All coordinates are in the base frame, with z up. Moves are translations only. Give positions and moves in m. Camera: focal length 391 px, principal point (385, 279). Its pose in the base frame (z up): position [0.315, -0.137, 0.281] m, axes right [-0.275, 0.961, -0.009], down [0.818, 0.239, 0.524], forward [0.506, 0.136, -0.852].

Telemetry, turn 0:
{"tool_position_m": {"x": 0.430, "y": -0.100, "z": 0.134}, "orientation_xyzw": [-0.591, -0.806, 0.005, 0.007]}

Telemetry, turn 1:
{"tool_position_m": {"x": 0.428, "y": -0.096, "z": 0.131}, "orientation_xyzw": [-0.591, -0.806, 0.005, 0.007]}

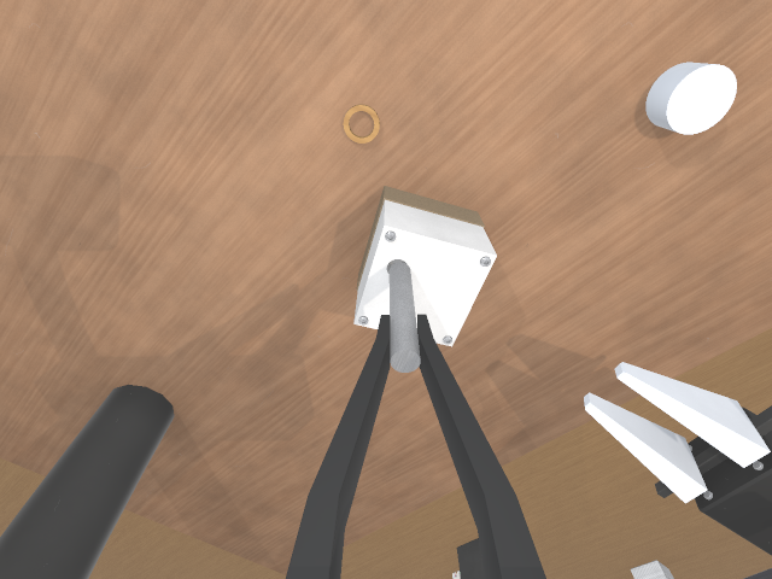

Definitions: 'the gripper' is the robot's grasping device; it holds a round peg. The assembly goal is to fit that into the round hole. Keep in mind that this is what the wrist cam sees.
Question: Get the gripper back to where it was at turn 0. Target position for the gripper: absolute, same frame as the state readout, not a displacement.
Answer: {"x": 0.430, "y": -0.100, "z": 0.134}

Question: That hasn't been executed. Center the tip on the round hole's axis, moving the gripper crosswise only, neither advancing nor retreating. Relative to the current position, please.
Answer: {"x": 0.002, "y": -0.001, "z": 0.000}

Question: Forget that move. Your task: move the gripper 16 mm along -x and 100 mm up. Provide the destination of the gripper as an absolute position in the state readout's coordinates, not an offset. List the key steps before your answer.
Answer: Now at {"x": 0.428, "y": -0.096, "z": 0.131}
Move by {"x": -0.016, "y": 0.000, "z": 0.100}
x: 0.428 - 0.016 = 0.412
y: -0.096 + 0.000 = -0.096
z: 0.131 + 0.100 = 0.231
Answer: {"x": 0.412, "y": -0.096, "z": 0.231}
